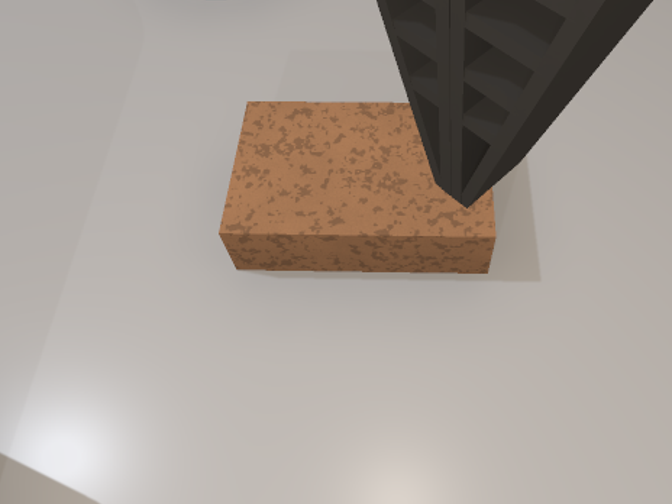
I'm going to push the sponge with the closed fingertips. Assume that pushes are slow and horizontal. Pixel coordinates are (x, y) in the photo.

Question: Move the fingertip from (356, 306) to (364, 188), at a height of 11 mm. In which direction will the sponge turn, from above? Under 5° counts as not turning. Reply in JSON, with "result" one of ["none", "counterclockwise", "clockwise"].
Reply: {"result": "none"}
